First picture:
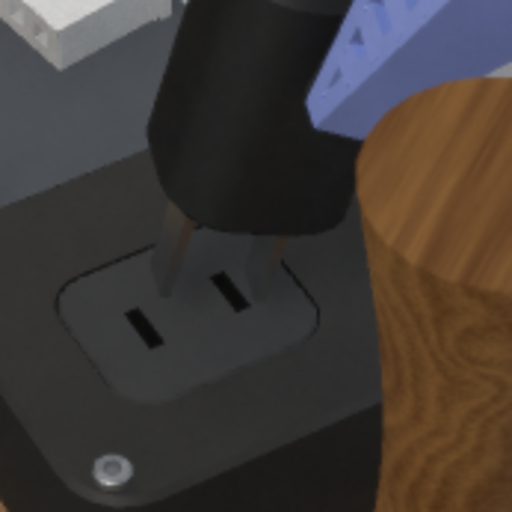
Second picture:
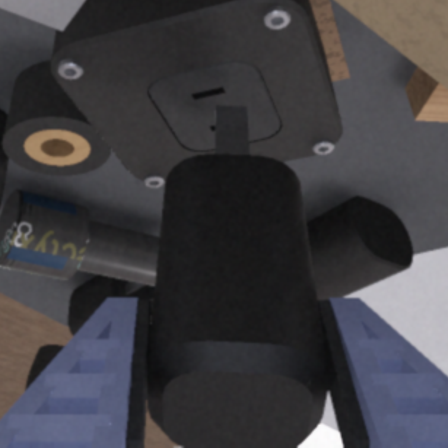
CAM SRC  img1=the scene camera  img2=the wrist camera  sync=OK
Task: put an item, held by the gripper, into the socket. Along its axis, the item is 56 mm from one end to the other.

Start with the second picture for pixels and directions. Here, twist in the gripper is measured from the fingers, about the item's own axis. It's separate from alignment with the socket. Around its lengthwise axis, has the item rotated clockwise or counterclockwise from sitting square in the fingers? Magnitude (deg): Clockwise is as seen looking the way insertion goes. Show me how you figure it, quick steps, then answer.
Across its tip, its midline runs from [214, 131] to [245, 132]
Square in the fingers, that would run from [214, 131] to [245, 132]
So it's rolled about 0°
Answer: 0 deg

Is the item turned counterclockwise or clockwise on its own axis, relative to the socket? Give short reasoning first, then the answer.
Across its tip, its midline runs from [214, 131] to [245, 132]
Matched to the socket, that would run from [215, 134] to [244, 128]
So it's rolled about 19° clockwise
Answer: clockwise

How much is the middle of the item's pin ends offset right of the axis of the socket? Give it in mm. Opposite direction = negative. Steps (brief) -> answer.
Tip at [230, 131], socket at [217, 110]
Gap along the axis ≈ 6.8 mm
Pushed straight in, it lands at [227, 104]
Its miss has a component of 10.9 px right
Scale that way ≈ 4.64 px/mm
Offset = 10.9 / 4.64 = 2.3 mm
Answer: 2.3

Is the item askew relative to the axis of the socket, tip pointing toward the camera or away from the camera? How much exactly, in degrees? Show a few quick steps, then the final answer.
If it were straight, the item would be seen about 57° from end-on
It's seen about 41° from end-on
Its tail end leans 57 - 41 = 16° toward the camera, so its tip points away from the camera
Answer: away, 16 deg

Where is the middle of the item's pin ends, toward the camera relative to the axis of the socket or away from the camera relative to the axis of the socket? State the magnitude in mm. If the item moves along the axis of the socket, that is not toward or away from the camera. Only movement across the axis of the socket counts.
toward, 1.8 mm

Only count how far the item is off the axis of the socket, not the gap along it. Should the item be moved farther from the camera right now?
Yes

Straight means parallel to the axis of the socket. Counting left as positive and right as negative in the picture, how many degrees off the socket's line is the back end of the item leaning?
3°

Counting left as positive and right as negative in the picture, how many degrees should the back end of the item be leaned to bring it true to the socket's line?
-3°
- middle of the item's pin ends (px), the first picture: [206, 284]
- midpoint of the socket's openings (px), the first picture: [187, 309]
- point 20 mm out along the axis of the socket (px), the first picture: [189, 202]
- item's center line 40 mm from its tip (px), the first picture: [292, 39]
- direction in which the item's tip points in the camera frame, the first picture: [-0.25, 0.75, 0.62]
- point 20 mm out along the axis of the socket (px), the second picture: [223, 195]
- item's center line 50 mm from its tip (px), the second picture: [235, 372]
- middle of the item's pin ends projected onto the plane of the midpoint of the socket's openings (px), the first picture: [205, 320]
